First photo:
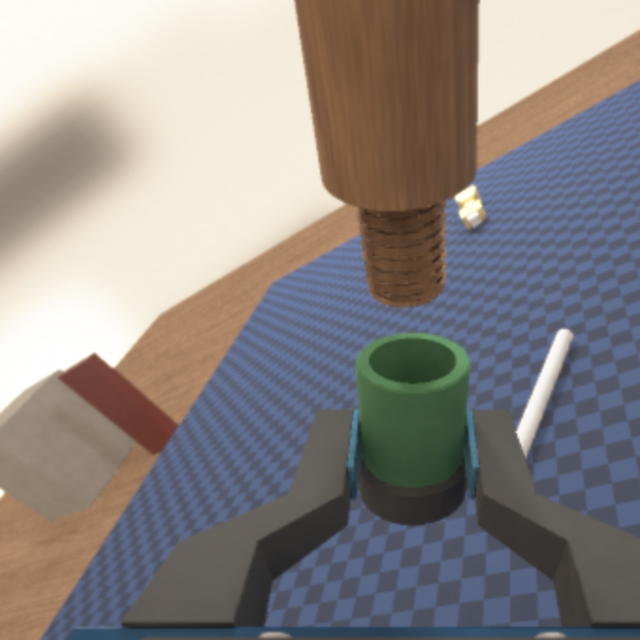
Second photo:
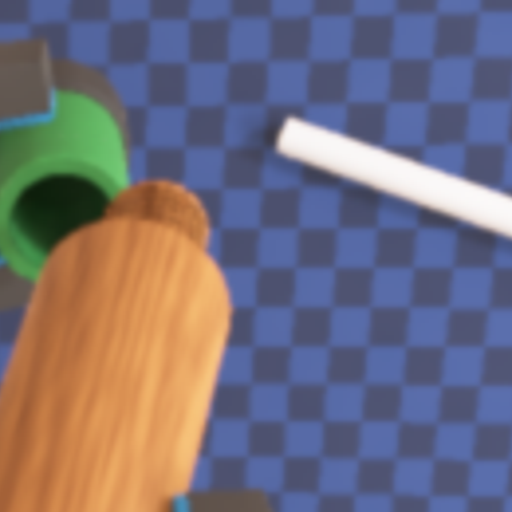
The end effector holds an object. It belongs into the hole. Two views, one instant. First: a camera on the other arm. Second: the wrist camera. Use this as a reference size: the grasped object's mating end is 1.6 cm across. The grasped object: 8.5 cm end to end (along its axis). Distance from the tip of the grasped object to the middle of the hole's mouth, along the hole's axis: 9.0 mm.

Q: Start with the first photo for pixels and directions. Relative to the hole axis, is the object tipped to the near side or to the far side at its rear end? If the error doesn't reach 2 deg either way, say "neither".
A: near side

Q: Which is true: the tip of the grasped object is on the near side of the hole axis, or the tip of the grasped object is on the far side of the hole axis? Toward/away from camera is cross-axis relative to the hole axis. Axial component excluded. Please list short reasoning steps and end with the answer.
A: The first photo: leading end at (406, 284), hole at (412, 359)
The second photo: leading end at (155, 229), hole at (62, 224)
Let g be the gap along the axis, d the offset away from the first photo's camera, and s the offset to the right in the first photo
s ≈ -1.2 mm
In the first photo it looks 14.7 mm out along the axis: 0.86 g + 0.51 d = 14.7
In the second photo it looks 13.5 mm across the axis (right is positive): 0.99 d + 0.12 s = 13.5
Solving: g = 8.9 mm, d = 13.8 mm
Answer: far side

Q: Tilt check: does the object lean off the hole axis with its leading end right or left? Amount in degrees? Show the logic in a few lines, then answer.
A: Leading end at (406, 284)
30 mm back along its center line: (395, 119)
If it were straight, that would be at (405, 106)
The difference has a component of 9.3 px left
At about 6.33 px/mm, that's 9.3 / 6.33 = 1.5 mm
Its rear end leans asin(1.5 / 30) = 3° that way, so its leading end points right
Answer: 3 deg right
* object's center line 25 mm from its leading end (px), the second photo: (128, 320)
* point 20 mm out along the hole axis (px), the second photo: (67, 293)
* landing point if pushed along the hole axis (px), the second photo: (150, 200)
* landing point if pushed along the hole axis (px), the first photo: (406, 325)

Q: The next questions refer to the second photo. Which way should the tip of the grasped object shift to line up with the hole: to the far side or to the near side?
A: far side

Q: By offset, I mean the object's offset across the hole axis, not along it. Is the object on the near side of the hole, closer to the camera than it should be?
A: Yes

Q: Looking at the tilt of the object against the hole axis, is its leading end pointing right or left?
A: right

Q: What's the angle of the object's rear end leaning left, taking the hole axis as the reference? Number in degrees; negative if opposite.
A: +13

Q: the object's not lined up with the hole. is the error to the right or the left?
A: to the right
